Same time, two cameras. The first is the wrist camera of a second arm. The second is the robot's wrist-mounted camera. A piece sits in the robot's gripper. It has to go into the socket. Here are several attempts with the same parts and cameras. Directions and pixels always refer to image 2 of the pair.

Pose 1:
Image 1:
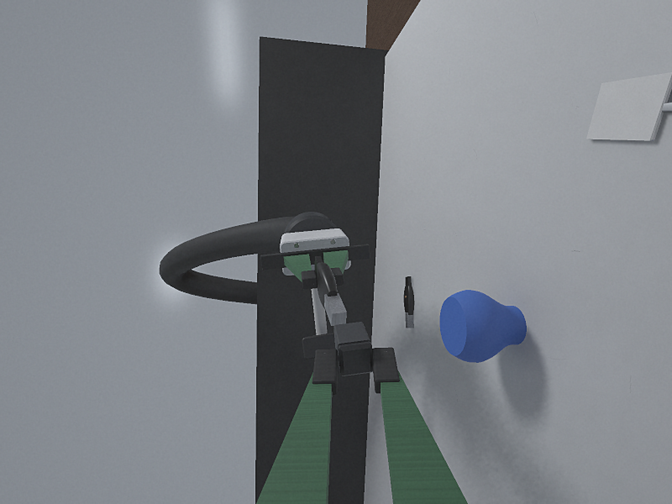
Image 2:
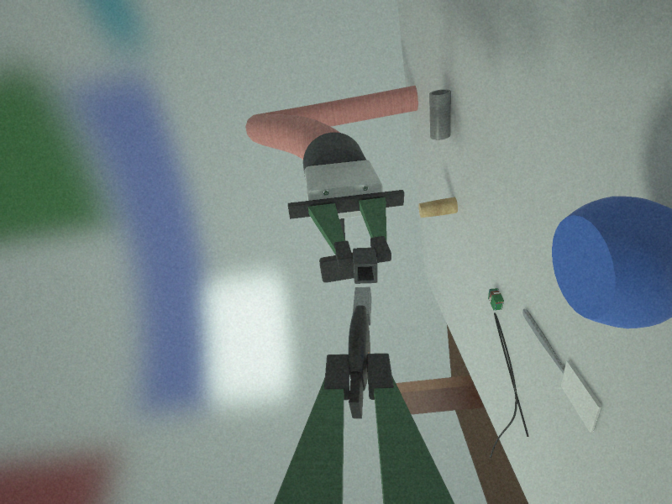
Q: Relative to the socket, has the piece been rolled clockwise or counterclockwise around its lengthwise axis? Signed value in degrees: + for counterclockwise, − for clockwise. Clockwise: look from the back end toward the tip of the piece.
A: 5
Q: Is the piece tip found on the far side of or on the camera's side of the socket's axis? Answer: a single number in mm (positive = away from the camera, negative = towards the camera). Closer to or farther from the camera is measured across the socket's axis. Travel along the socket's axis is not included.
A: -0.8
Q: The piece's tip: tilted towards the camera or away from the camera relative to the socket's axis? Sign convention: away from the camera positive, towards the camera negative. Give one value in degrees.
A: -10
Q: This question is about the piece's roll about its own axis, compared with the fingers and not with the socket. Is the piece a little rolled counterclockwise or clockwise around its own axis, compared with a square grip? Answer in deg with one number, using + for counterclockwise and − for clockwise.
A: 5
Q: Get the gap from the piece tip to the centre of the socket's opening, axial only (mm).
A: 22.4 mm

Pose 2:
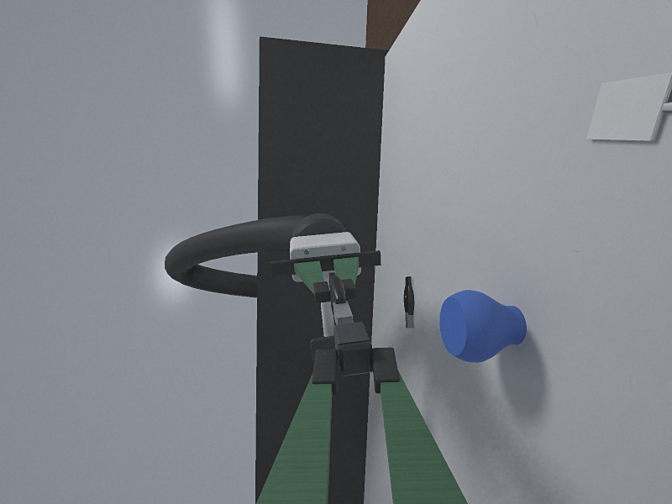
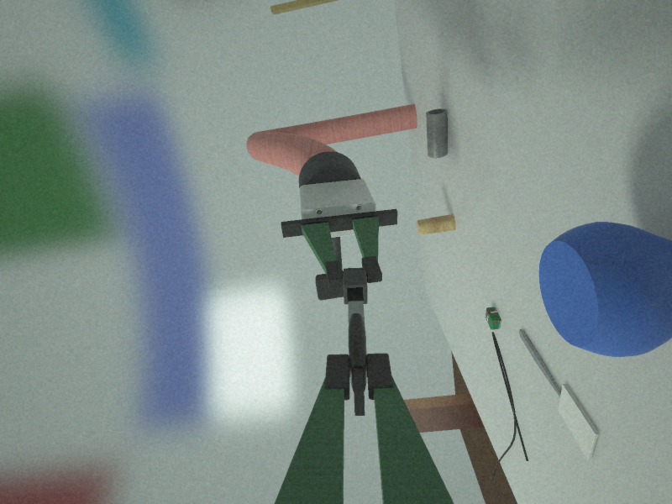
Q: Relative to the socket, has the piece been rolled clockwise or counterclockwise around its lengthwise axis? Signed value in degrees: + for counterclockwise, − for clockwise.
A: 0
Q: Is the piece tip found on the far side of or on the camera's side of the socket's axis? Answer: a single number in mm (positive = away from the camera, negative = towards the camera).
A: 0.0
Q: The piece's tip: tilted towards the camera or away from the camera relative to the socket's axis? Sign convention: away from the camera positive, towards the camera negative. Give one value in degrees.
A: 0
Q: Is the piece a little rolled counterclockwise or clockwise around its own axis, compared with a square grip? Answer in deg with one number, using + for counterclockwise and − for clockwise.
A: 0
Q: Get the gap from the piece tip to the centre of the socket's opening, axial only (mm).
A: 14.2 mm

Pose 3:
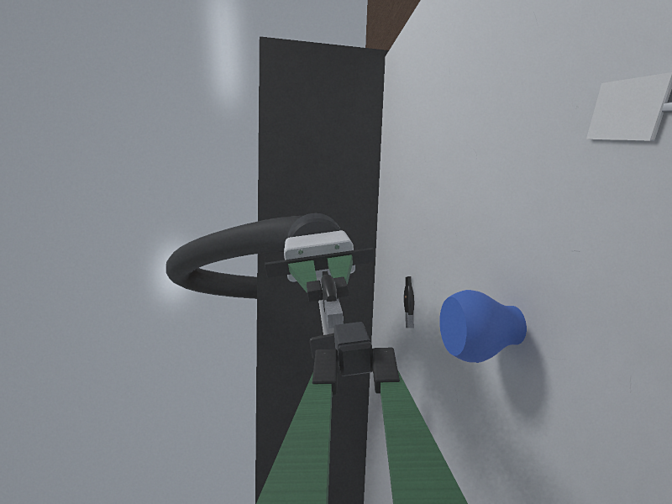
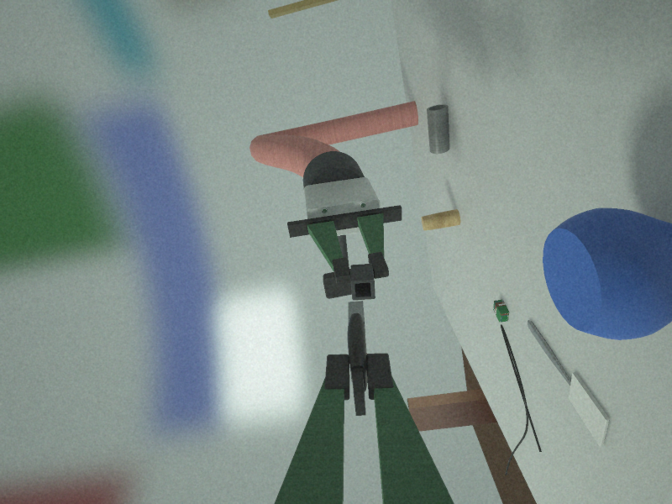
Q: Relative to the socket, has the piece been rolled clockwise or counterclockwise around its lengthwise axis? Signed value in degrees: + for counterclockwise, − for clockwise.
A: 1
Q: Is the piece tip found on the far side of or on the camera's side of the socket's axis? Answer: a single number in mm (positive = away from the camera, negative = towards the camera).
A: 0.2
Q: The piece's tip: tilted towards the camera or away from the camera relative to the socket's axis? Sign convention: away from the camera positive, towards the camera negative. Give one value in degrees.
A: 0
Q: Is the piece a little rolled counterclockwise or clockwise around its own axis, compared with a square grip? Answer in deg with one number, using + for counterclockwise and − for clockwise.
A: 3
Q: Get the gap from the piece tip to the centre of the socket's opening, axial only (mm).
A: 19.2 mm

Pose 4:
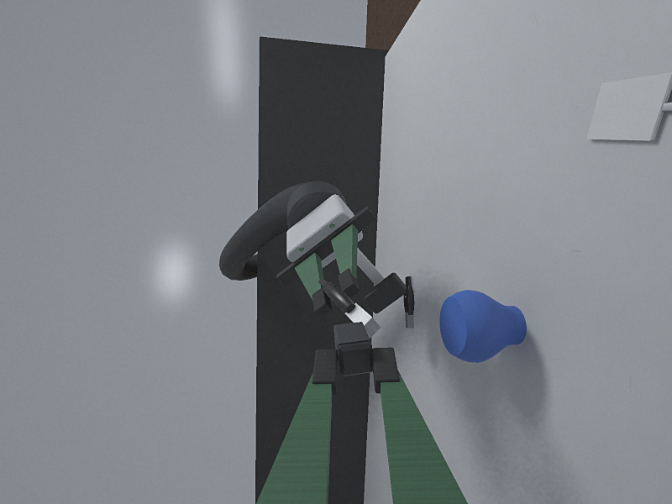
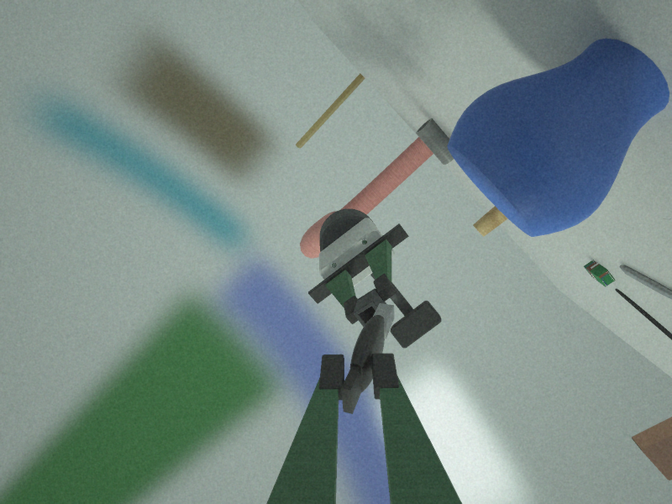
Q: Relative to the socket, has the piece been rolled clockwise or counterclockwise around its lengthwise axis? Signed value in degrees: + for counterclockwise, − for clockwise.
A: -35
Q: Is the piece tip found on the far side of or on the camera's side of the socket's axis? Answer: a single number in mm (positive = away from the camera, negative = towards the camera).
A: -8.0
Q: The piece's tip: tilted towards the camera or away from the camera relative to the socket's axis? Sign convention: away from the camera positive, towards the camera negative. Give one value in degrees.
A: -11
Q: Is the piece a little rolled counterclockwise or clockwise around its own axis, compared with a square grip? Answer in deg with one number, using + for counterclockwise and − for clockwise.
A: 2
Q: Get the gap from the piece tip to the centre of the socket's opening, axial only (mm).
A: 4.5 mm

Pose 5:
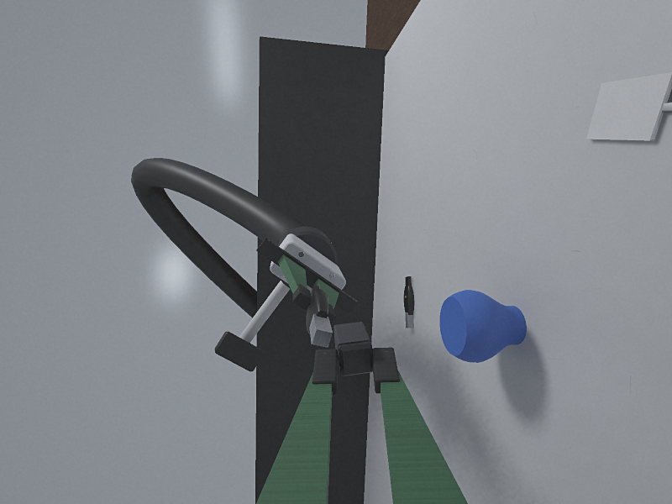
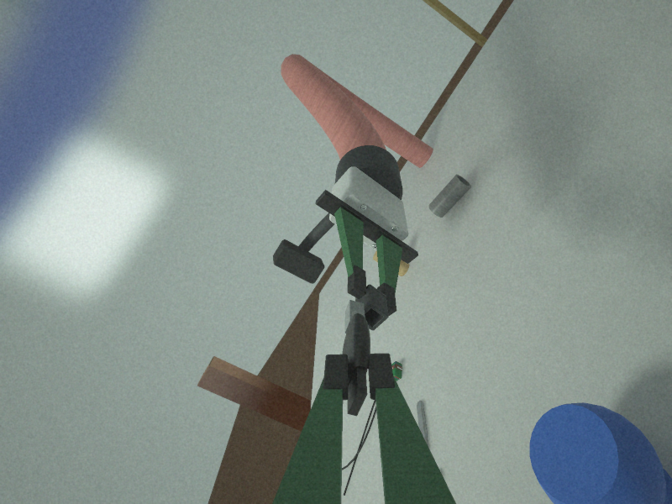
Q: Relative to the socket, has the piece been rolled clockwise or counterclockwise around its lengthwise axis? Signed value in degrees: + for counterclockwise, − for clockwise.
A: 21
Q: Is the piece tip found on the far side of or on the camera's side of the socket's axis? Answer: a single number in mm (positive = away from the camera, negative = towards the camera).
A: -9.4
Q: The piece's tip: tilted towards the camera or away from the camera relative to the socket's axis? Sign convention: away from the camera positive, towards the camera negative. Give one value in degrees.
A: 3
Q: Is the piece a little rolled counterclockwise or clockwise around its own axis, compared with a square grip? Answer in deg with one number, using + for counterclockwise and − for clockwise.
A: -20
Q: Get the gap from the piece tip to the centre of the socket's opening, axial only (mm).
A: 1.1 mm
